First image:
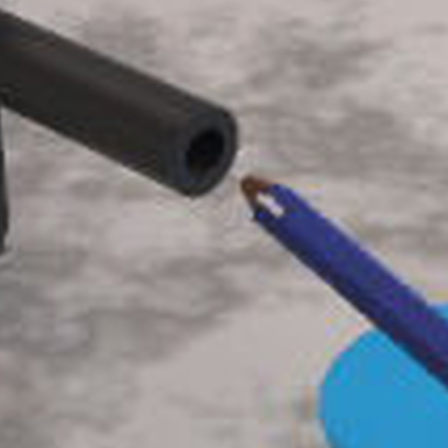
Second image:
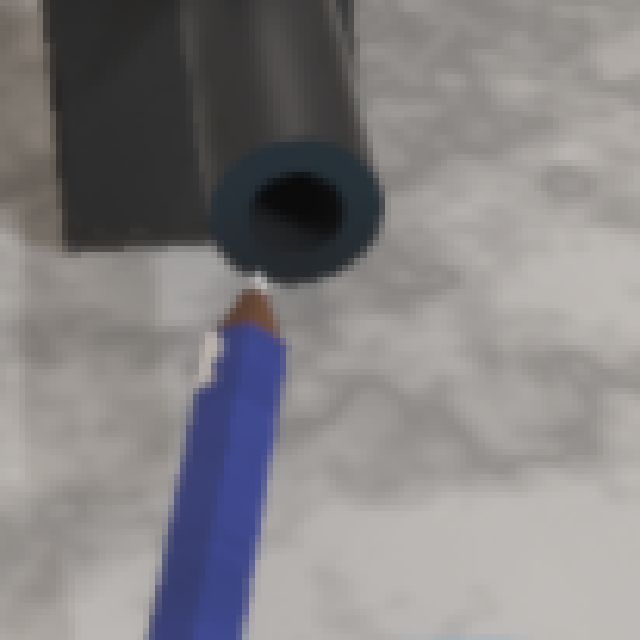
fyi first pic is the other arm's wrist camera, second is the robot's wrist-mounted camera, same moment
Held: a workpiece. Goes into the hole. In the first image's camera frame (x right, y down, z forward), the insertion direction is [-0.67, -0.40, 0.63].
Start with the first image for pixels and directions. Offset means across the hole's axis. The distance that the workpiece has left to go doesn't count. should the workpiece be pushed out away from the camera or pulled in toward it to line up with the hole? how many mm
pushed out away from the camera, 4.6 mm
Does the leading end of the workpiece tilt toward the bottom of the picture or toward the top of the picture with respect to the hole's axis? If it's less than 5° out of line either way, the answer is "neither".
up
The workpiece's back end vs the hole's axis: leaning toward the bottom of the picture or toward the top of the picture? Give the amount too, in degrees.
11° down
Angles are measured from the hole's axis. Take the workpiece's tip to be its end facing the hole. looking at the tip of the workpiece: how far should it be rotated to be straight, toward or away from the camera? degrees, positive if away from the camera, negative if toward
-6°
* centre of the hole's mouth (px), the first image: [204, 152]
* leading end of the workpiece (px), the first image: [237, 174]
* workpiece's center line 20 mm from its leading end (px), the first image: [314, 240]
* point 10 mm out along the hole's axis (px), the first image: [251, 174]
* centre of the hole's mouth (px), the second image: [296, 213]
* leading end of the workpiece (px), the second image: [258, 277]
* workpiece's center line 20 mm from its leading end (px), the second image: [227, 458]
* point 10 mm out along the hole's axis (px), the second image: [309, 284]
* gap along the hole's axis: 11.3 mm
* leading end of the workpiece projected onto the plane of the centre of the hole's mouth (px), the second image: [245, 197]
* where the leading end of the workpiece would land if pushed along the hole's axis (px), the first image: [184, 149]
